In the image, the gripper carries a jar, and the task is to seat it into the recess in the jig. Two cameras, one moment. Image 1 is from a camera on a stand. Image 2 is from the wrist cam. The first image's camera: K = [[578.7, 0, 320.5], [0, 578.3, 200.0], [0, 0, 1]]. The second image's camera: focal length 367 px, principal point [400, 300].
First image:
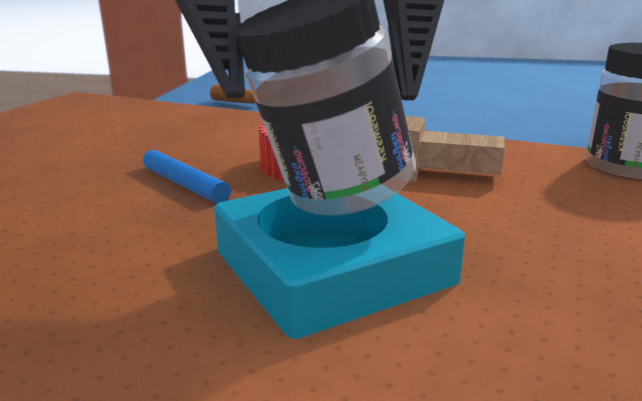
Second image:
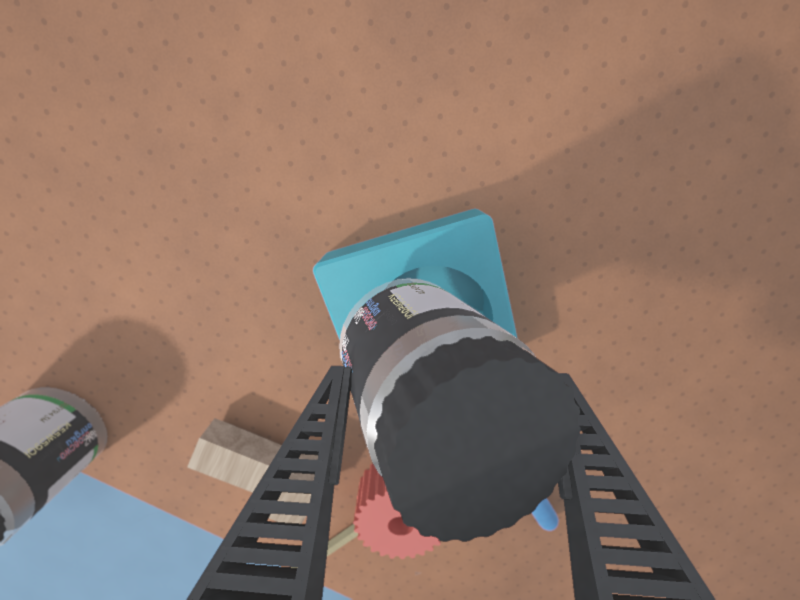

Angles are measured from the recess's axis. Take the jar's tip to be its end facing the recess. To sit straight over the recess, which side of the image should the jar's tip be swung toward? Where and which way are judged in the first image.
Left
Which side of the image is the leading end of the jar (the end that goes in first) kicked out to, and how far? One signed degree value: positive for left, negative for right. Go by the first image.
-15.7°
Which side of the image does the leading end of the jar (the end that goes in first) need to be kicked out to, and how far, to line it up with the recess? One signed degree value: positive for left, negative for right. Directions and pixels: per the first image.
15.7°
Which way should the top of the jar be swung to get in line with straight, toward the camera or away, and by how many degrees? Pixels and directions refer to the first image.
Away from the camera, 7.2°
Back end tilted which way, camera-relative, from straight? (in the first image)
Toward the camera.
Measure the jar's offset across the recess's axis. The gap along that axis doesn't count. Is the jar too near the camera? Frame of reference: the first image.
No
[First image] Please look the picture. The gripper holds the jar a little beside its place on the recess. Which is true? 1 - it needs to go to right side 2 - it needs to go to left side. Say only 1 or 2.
2
